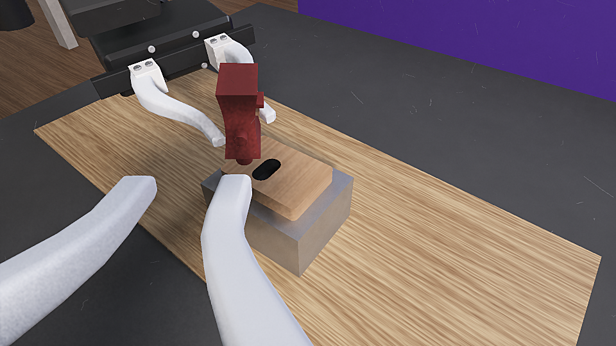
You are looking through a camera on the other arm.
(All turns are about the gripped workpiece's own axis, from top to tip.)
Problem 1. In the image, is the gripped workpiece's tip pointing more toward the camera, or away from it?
Away
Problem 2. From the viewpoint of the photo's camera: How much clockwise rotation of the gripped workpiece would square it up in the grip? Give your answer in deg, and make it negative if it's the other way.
-31
